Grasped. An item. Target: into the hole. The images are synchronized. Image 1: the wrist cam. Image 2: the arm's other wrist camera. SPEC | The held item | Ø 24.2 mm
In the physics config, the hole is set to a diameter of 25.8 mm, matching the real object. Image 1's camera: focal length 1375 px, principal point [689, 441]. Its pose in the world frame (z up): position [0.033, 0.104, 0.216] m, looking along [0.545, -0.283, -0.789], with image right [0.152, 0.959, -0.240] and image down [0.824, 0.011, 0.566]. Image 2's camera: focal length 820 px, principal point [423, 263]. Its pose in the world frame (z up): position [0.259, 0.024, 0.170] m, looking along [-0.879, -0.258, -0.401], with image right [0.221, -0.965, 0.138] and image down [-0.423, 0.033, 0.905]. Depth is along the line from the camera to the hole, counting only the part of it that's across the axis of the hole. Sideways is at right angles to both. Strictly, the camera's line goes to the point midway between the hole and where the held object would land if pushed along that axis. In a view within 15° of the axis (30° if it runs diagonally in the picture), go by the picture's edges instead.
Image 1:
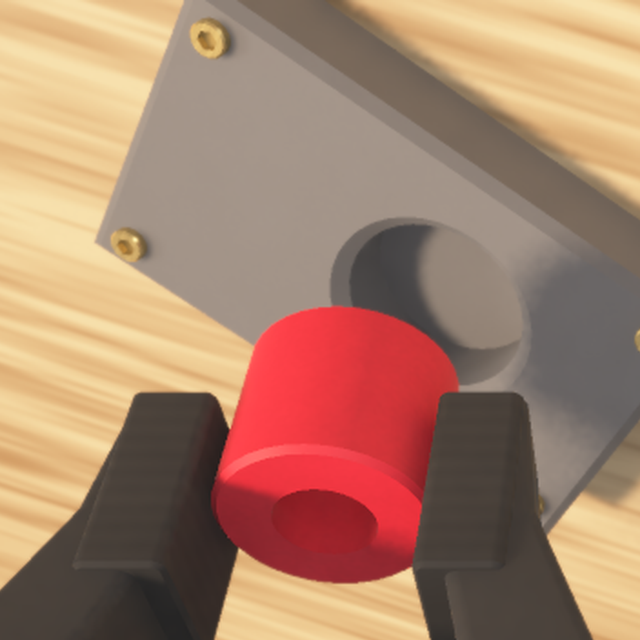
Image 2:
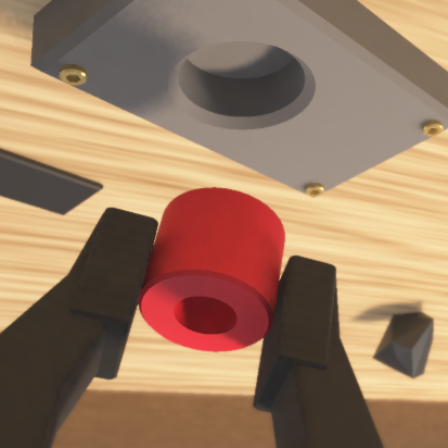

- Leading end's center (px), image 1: [356, 381]
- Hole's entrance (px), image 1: [429, 314]
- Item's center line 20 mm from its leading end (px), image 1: [326, 514]
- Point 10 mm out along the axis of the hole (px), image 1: [400, 352]
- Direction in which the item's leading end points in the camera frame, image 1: [0.00, -0.75, 0.66]
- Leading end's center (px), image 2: [224, 231]
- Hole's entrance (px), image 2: [243, 88]
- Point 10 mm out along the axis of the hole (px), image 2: [245, 129]
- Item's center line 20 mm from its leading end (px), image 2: [206, 311]
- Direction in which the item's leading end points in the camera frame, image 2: [0.00, -0.75, 0.66]
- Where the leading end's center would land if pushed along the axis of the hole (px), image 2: [218, 109]
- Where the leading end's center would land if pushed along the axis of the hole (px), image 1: [449, 266]
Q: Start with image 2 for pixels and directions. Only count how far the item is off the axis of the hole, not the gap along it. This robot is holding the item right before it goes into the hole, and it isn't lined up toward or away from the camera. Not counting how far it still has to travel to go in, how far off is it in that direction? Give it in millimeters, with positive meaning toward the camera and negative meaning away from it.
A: -7.1 mm
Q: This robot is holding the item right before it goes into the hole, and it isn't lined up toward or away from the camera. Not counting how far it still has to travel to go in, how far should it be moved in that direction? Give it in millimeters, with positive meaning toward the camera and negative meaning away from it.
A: +7.1 mm
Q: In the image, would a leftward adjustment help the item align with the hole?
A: No
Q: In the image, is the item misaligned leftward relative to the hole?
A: Yes
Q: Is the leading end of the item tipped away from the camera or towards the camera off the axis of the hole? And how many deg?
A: Away, 16°
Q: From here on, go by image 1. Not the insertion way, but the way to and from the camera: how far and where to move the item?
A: 8.7 mm farther from the camera
